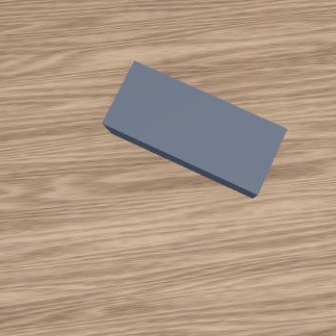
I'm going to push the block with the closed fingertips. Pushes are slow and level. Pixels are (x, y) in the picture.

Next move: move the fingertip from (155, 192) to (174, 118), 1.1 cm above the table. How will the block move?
It slides, and turns clockwise by about 40° (seen from above).

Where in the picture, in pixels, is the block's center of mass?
(195, 131)

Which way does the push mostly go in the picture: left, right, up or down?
up
